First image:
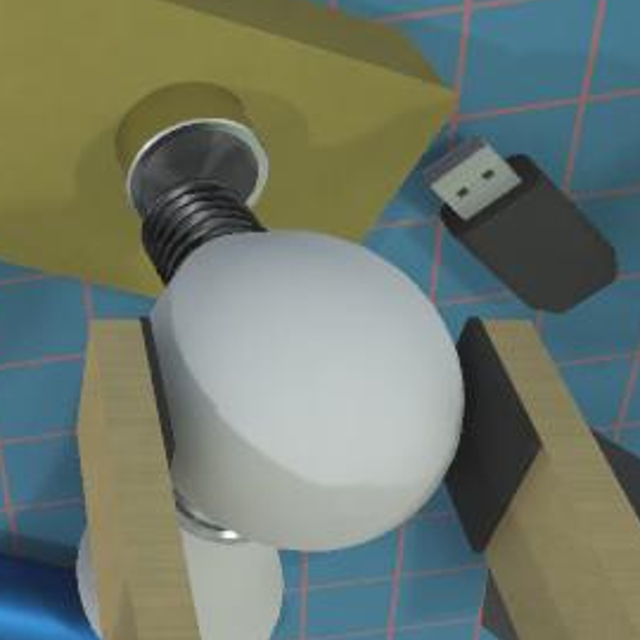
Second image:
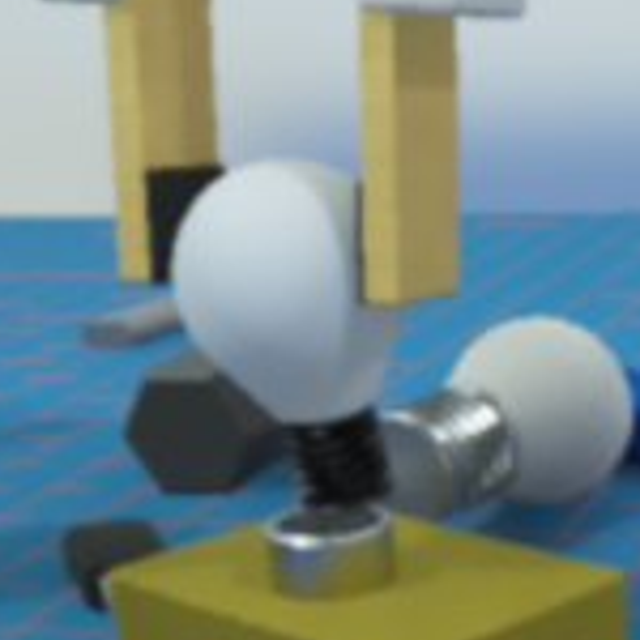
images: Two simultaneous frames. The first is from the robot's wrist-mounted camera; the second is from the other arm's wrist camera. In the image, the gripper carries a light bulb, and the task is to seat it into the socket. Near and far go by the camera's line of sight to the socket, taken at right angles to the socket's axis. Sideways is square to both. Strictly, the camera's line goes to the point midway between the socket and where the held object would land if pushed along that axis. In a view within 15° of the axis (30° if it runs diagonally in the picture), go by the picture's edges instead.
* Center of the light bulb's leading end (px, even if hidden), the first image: (192, 223)
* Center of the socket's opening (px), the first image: (198, 179)
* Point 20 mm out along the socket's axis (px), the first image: (233, 265)
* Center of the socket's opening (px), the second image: (327, 521)
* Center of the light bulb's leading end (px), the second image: (348, 496)
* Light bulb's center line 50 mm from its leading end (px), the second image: (277, 213)
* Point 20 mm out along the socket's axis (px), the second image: (314, 407)
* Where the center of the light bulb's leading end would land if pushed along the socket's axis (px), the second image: (350, 510)
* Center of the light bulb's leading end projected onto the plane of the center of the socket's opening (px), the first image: (188, 212)
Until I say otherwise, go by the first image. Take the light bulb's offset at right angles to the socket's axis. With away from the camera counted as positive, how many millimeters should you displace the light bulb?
-5 mm
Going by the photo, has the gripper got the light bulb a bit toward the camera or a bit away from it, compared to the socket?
A bit away from the camera, 5 mm.
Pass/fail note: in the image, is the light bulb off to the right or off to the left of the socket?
Off to the left
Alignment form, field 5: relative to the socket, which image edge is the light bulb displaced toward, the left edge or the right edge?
Left edge
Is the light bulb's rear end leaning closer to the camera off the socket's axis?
Yes
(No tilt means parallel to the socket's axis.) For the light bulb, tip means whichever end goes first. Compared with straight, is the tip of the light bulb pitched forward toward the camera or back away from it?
The tip is pitched back away from the camera.
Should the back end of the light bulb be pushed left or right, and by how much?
Left, 6°
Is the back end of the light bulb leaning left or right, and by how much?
Right, 6°
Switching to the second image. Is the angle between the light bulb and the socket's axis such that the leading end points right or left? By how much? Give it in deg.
Right, 7 degrees
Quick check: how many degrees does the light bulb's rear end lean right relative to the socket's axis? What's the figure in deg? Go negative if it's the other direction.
-7
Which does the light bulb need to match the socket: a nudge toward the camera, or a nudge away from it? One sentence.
It needs a nudge toward the camera.
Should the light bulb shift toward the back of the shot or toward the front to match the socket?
Toward the front
